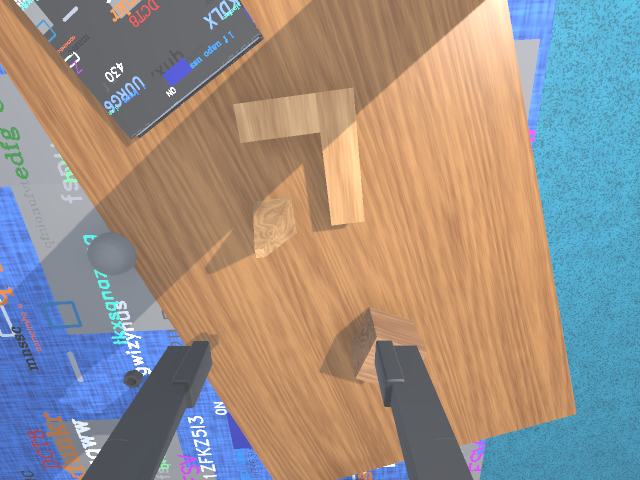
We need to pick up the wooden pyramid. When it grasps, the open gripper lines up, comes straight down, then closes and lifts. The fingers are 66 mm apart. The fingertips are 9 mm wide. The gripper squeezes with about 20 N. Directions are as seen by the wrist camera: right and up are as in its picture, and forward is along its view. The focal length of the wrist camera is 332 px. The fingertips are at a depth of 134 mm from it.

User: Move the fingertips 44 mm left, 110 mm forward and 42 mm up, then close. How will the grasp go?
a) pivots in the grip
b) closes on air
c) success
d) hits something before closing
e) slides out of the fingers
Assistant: c
